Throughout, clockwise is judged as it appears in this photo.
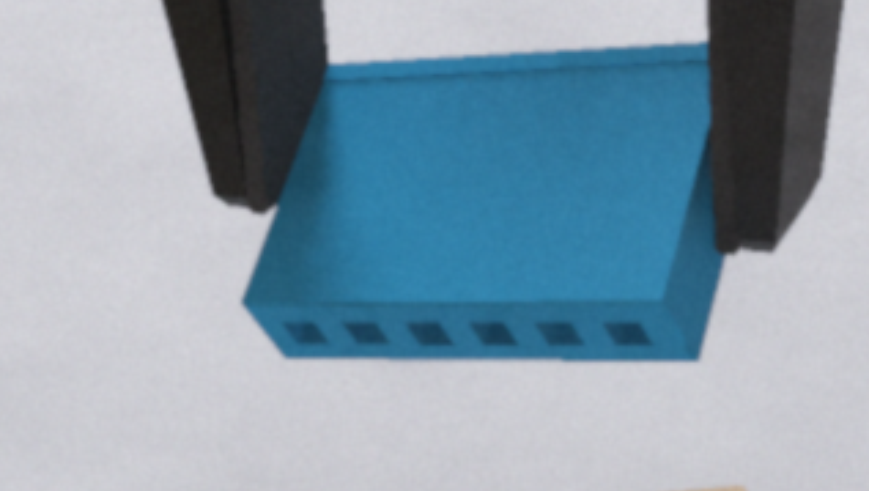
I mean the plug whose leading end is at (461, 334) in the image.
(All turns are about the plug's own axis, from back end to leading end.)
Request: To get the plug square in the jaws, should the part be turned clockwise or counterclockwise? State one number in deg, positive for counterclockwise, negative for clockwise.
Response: -10
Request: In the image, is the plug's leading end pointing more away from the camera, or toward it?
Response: Toward
